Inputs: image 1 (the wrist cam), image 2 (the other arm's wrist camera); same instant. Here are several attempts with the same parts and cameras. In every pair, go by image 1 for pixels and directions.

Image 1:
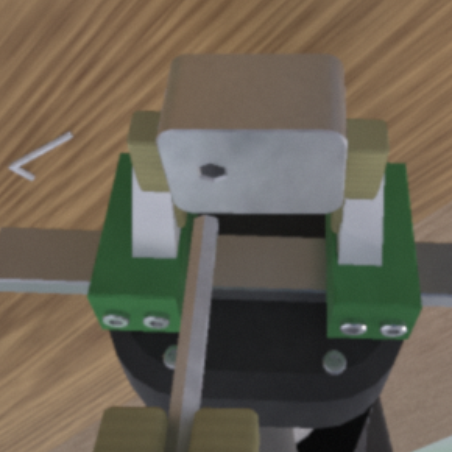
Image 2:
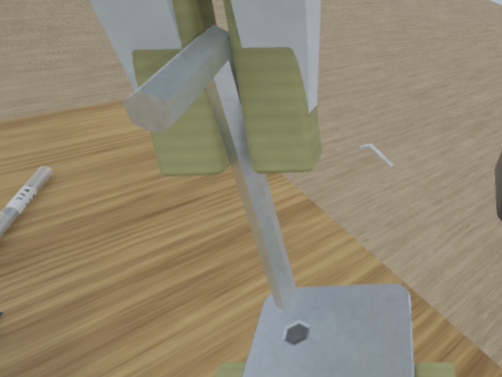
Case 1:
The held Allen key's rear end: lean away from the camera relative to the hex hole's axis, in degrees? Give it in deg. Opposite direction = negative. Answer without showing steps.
0
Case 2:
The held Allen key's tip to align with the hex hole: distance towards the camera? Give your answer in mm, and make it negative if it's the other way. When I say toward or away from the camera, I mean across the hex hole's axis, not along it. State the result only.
0.0
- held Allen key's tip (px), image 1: (206, 220)
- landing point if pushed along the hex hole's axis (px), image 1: (212, 173)

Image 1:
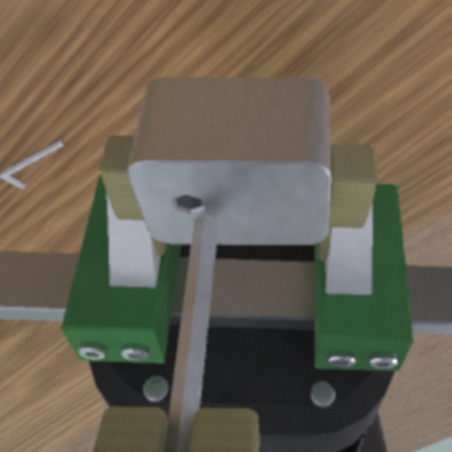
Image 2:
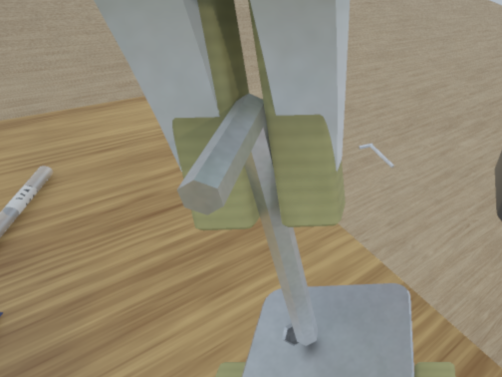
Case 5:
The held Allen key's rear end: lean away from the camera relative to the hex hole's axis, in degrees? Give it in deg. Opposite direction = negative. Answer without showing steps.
0
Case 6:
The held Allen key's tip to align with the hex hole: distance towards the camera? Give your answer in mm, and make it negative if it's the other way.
1.5
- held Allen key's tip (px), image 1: (206, 220)
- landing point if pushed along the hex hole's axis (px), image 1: (207, 211)

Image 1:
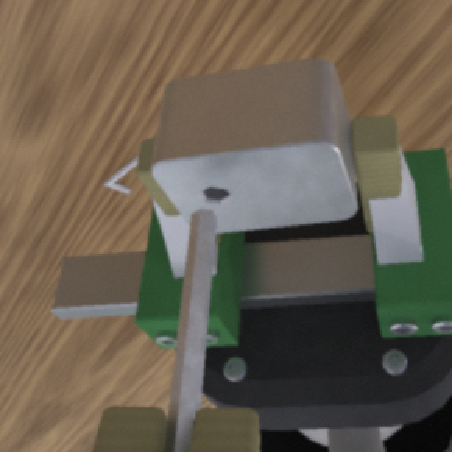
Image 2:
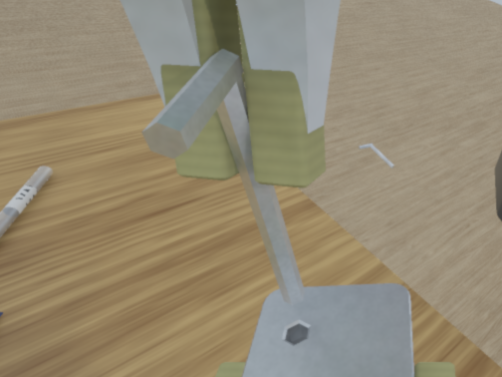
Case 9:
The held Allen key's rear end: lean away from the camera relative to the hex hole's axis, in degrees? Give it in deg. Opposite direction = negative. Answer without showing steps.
2
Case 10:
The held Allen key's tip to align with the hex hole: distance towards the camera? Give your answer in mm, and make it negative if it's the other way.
-3.5
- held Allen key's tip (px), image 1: (204, 214)
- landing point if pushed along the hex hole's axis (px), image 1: (207, 183)

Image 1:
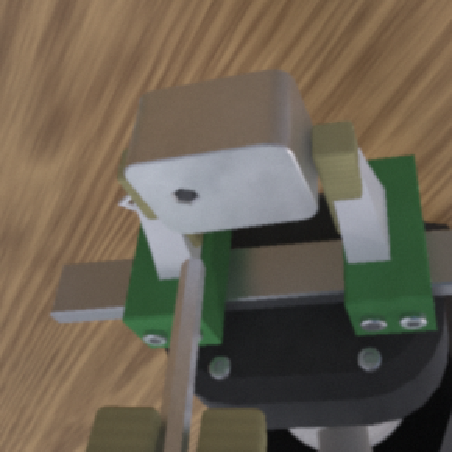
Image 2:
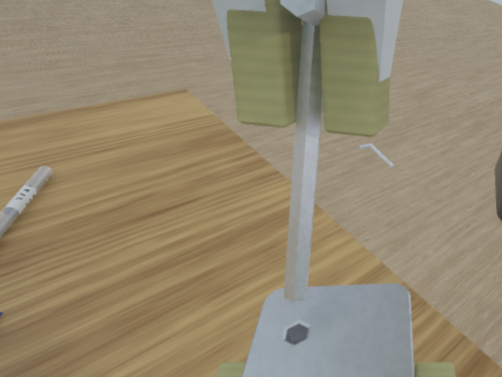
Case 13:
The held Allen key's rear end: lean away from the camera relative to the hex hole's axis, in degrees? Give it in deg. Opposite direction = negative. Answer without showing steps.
-22
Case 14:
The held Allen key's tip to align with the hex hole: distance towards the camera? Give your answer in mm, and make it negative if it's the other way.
0.6
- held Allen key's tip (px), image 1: (193, 265)
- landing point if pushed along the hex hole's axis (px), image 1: (201, 200)

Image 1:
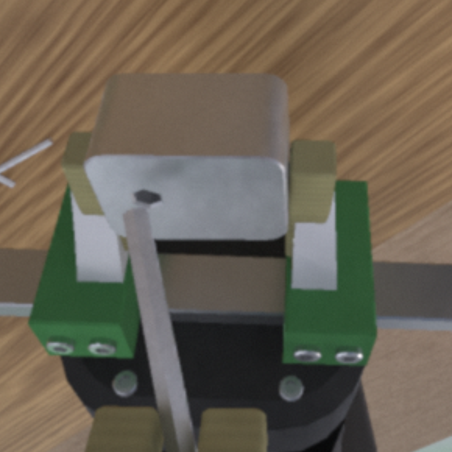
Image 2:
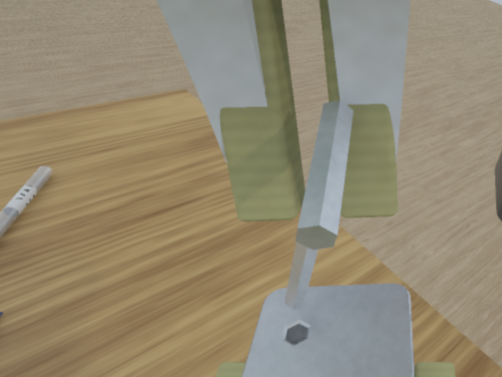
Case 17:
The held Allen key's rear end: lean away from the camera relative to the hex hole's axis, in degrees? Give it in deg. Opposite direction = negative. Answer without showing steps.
6
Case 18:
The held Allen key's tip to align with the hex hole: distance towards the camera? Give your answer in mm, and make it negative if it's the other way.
-3.5
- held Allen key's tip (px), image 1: (135, 212)
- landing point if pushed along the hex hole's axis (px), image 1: (140, 185)
